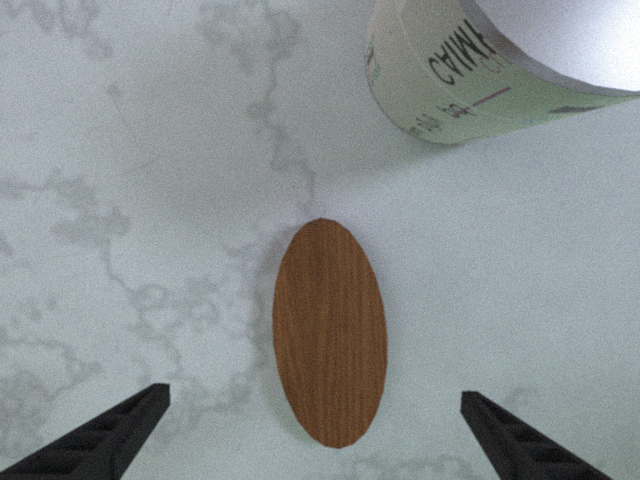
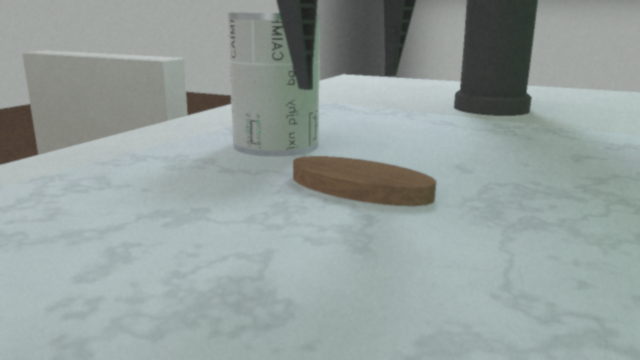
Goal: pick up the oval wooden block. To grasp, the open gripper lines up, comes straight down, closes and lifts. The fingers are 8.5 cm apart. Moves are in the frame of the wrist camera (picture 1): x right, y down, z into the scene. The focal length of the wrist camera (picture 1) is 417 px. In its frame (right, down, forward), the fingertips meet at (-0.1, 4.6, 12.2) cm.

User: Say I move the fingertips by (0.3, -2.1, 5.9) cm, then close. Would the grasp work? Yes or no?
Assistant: Yes

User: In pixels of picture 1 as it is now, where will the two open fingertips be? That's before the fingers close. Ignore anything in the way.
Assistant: (226, 295) and (422, 300)

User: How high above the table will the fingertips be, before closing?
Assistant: 0.8 cm

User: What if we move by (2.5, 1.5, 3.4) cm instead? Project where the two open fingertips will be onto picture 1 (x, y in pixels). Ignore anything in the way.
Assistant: (269, 399) and (495, 405)
